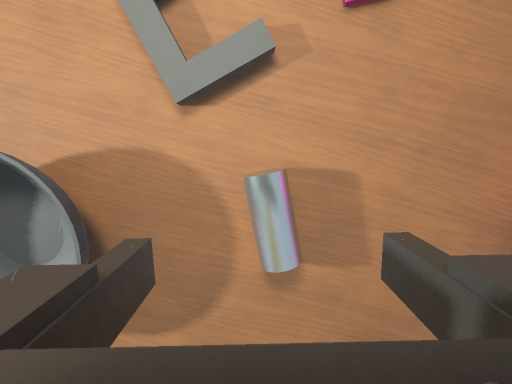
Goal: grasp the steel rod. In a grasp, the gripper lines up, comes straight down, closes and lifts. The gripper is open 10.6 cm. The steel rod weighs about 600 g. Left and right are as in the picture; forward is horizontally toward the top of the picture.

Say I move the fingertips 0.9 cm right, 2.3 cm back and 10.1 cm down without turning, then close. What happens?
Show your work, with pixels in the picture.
Open fingertips: [210, 236] and [334, 233]
Their height above the table: 1.1 cm
Way in: clear.
The fingers overlap it by 2.4 cm from their tips.
Width at the pads: 3.8 cm
Once gripped, the pads press on it about 5° from head-on.
Weight: about 600 g
Center of mass: [272, 218], 1.7 cm horizontally from the middle of where it's gripped
The pads can hold that.
Answer: It's held firmly, and lifts cleanly.

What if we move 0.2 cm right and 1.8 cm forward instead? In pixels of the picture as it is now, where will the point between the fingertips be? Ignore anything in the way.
[273, 220]

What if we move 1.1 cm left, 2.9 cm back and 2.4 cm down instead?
[246, 288]

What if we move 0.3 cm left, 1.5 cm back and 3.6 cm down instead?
[259, 256]

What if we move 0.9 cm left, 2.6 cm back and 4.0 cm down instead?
[250, 270]
